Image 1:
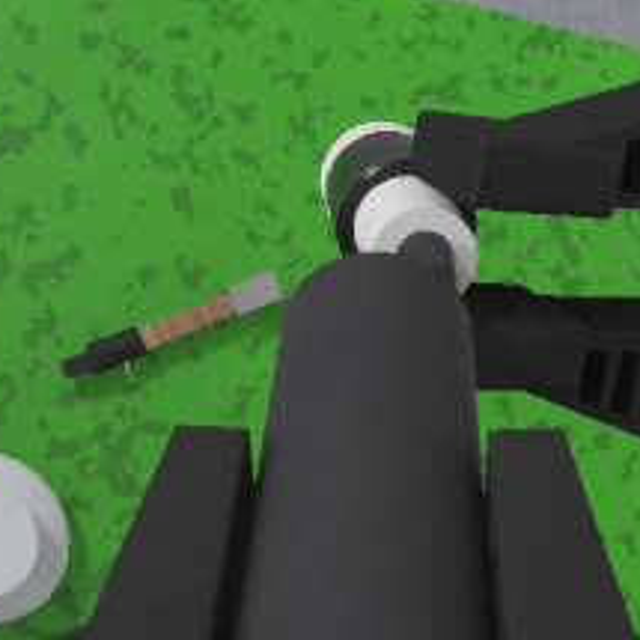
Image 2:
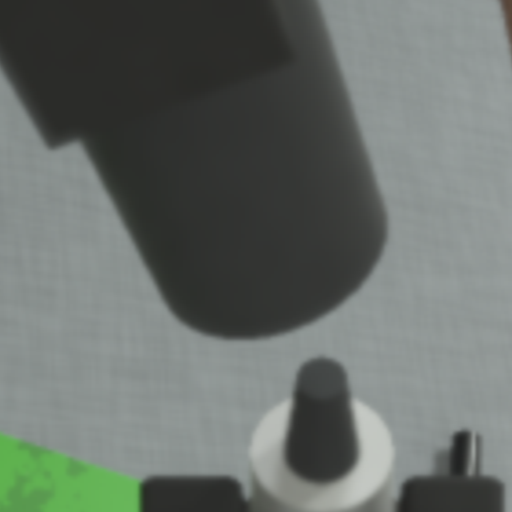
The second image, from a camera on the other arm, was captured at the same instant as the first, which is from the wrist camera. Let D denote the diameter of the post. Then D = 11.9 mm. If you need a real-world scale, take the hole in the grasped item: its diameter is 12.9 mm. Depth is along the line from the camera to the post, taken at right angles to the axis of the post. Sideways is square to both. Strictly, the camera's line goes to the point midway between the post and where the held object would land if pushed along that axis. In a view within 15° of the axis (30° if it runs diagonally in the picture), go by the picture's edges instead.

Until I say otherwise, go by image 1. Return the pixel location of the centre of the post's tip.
(438, 283)

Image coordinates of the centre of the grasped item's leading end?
(376, 330)

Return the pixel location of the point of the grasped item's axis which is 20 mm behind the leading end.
(370, 473)

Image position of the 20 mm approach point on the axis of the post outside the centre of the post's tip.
(476, 351)

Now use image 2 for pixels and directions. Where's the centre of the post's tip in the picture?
(321, 377)

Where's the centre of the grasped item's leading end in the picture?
(272, 250)

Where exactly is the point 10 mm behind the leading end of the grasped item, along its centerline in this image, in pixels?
(224, 137)

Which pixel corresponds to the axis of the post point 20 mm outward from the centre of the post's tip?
(321, 170)

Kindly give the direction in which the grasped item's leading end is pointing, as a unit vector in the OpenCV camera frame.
[0.27, 0.50, 0.82]

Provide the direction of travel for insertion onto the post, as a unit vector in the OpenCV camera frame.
[0.00, 0.46, 0.89]

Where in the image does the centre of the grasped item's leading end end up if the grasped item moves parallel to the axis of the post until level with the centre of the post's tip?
(275, 311)

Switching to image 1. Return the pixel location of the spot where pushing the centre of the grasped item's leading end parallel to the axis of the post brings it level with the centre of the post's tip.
(369, 309)

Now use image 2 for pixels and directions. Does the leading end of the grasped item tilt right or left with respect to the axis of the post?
Right

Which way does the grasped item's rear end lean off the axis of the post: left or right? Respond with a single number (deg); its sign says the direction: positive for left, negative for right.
+16

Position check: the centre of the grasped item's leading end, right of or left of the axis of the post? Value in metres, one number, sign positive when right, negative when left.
-0.0032

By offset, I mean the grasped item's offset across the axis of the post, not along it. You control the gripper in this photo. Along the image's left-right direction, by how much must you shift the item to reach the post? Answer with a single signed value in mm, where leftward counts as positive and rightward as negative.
-3.2 mm

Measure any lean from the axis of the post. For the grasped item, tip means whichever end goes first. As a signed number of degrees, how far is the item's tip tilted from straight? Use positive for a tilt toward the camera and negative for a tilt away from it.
+5°

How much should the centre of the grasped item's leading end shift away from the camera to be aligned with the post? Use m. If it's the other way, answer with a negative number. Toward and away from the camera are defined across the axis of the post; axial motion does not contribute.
-0.0060

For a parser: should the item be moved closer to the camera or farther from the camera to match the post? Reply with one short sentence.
It should be moved closer to the camera.

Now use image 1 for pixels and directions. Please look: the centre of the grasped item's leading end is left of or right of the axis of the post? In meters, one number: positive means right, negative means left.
-0.0068

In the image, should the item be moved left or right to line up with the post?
Right
